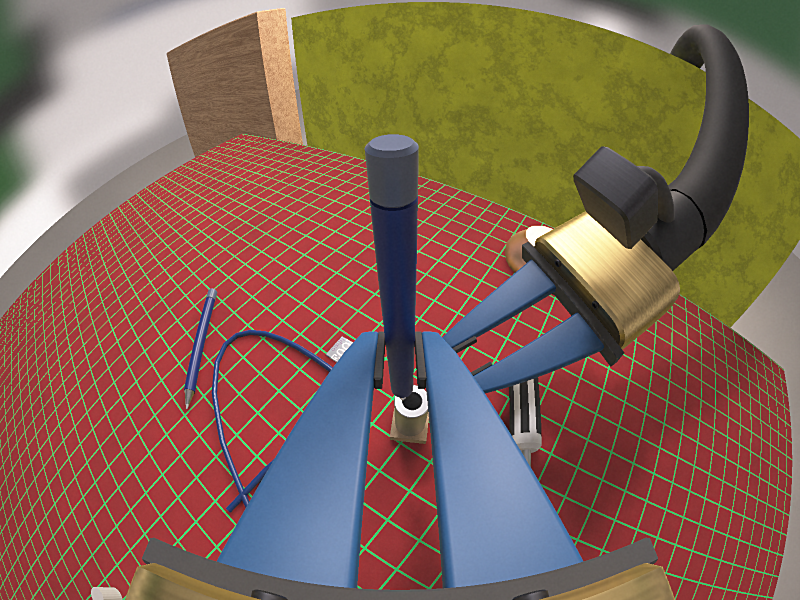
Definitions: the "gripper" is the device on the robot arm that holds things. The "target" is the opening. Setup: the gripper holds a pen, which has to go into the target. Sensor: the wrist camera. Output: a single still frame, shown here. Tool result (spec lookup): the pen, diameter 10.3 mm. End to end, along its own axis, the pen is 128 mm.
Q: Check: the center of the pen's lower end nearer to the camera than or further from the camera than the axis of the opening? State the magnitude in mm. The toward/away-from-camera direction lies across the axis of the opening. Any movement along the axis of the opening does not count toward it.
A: 7 mm nearer

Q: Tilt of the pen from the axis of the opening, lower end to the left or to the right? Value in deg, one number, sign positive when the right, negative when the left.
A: +1.2

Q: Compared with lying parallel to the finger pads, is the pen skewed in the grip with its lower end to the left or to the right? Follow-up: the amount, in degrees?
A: 1.3 degrees right

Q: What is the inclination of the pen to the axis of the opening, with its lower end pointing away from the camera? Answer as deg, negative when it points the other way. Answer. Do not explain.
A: +1.9

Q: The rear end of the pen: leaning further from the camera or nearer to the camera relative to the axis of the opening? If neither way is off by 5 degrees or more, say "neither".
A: neither

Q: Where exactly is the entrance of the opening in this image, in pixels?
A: (412, 400)

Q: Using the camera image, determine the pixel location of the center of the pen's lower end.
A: (402, 399)

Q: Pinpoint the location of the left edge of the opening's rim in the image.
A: (401, 400)

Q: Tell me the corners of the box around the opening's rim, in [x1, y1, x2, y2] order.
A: [401, 391, 422, 410]

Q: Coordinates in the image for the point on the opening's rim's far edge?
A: (412, 391)

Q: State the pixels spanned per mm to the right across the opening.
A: 1.8

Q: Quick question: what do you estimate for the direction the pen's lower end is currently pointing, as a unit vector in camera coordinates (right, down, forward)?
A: [0.02, 0.63, 0.78]

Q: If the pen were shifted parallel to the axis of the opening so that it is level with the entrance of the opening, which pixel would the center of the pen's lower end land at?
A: (402, 412)
